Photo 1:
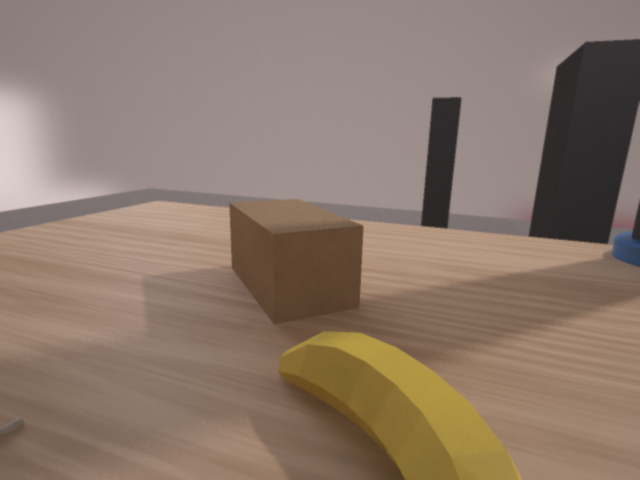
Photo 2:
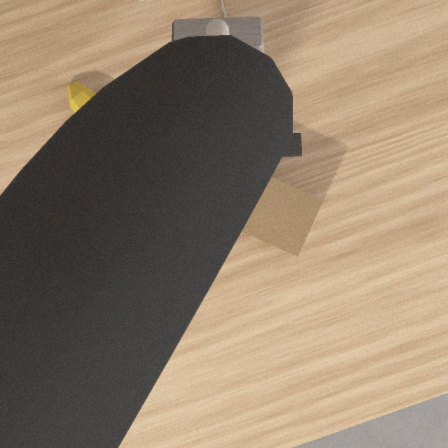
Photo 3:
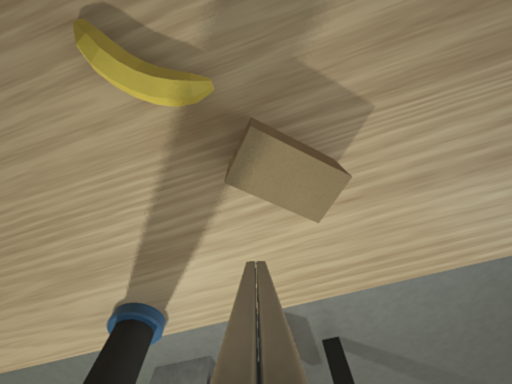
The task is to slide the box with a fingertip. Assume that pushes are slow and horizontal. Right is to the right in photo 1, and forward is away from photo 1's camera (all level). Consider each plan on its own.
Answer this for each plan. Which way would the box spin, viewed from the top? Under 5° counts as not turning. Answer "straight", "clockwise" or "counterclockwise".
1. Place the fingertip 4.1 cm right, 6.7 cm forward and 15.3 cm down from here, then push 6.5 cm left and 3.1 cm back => straight
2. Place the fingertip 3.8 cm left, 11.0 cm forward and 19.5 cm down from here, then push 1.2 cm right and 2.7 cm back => straight
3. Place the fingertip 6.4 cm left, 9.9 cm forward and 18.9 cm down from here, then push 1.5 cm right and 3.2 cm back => counterclockwise
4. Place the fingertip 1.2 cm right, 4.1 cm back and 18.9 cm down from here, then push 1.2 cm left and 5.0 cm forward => straight
